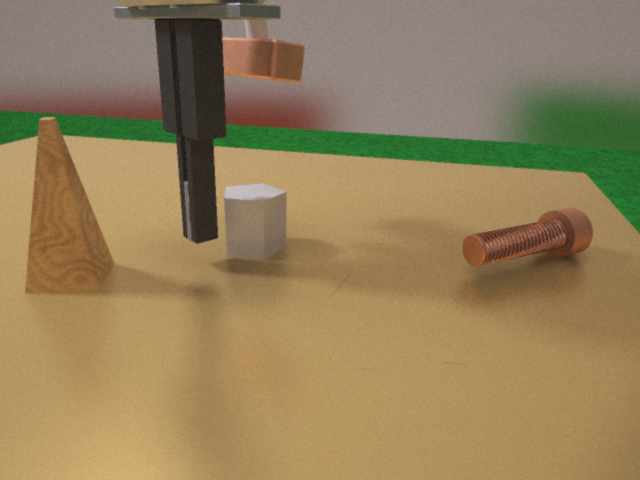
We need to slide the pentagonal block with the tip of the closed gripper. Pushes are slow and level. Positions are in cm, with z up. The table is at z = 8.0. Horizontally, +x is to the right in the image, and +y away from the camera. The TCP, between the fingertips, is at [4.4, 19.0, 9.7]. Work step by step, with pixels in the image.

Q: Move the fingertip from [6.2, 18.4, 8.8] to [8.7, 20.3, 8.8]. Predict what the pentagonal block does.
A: Center of mass: [253, 220]
Path: [229, 256] to [272, 245]
Looking along the push, its line passes 1.9 cm right of the center of mass.
Pushing on the right turns it counterclockwise.
Answer: It slides, and turns counterclockwise by about 40° (seen from above).
